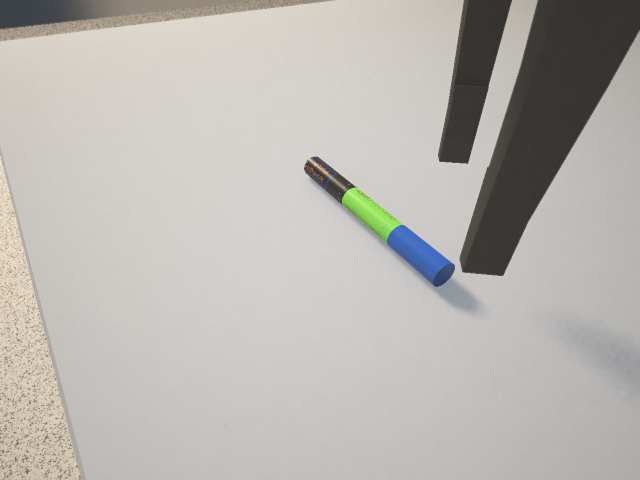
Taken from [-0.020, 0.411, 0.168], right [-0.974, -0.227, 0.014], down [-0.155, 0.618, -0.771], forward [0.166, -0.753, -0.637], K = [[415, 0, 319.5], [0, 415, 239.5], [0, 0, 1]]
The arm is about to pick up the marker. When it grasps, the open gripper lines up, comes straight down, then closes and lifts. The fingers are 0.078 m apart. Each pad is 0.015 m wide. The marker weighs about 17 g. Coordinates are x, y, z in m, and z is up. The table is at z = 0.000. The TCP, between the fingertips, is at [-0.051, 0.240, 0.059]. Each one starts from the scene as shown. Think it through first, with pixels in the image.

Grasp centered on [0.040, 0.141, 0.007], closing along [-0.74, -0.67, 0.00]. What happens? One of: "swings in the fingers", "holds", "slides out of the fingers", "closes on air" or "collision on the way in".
Open fingertips: [274, 184] and [363, 159]
Their height above the table: 0.007 m
Way in: clear.
The fingers overlap it by 0.009 m from their tips.
Width at the pads: 0.015 m
Once gripped, the pads press on it head-on.
Weight: about 17 g
Center of mass: [368, 211], 0.062 m horizontally from the middle of where it's gripped
The pads can hold that.
Answer: holds

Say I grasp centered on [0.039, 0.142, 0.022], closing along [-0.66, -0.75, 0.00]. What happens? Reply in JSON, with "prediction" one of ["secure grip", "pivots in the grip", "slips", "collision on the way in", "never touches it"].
Open fingertips: [275, 169] and [361, 141]
Their height above the table: 0.022 m
Way in: clear.
Between the pads: nothing. They close 0.006 m short of it.
Answer: {"prediction": "never touches it"}

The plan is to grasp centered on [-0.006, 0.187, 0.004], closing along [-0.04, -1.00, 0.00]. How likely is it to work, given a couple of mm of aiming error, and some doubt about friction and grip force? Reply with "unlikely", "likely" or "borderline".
Open fingertips: [360, 256] and [381, 188]
Their height above the table: 0.004 m
Way in: clear.
The fingers overlap it by 0.012 m from their tips.
Width at the pads: 0.034 m
Once gripped, the pads press on it head-on.
Weight: about 17 g
Center of mass: [368, 211], 0.004 m horizontally from the middle of where it's gripped
The pads can hold that.
Answer: likely

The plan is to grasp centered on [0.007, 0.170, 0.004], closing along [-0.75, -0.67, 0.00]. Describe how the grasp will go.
Open fingertips: [307, 216] and [401, 187]
Their height above the table: 0.004 m
Way in: clear.
The fingers overlap it by 0.012 m from their tips.
Width at the pads: 0.015 m
Once gripped, the pads press on it head-on.
Weight: about 17 g
Center of mass: [368, 211], 0.019 m horizontally from the middle of where it's gripped
The pads can hold that.
Answer: It's held firmly, and lifts cleanly.

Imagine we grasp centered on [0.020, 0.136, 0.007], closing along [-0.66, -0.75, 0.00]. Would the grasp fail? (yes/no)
Open fingertips: [304, 187] and [385, 158]
Their height above the table: 0.007 m
Way in: clear.
The fingers overlap it by 0.010 m from their tips.
Width at the pads: 0.020 m
Once gripped, the pads press on it head-on.
Weight: about 17 g
Center of mass: [368, 211], 0.050 m horizontally from the middle of where it's gripped
The pads can hold that.
Answer: no

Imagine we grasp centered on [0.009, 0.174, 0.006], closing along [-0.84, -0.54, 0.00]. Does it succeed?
Open fingertips: [299, 212] and [403, 192]
Their height above the table: 0.006 m
Way in: clear.
The fingers overlap it by 0.010 m from their tips.
Width at the pads: 0.019 m
Once gripped, the pads press on it head-on.
Weight: about 17 g
Center of mass: [368, 211], 0.017 m horizontally from the middle of where it's gripped
The pads can hold that.
Answer: Yes

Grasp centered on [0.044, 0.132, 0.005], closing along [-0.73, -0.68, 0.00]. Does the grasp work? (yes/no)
Open fingertips: [272, 179] and [358, 155]
Their height above the table: 0.005 m
Way in: clear.
The fingers overlap it by 0.011 m from their tips.
Width at the pads: 0.015 m
Once gripped, the pads press on it head-on.
Weight: about 17 g
Center of mass: [368, 211], 0.068 m horizontally from the middle of where it's gripped
The pads can hold that.
Answer: yes
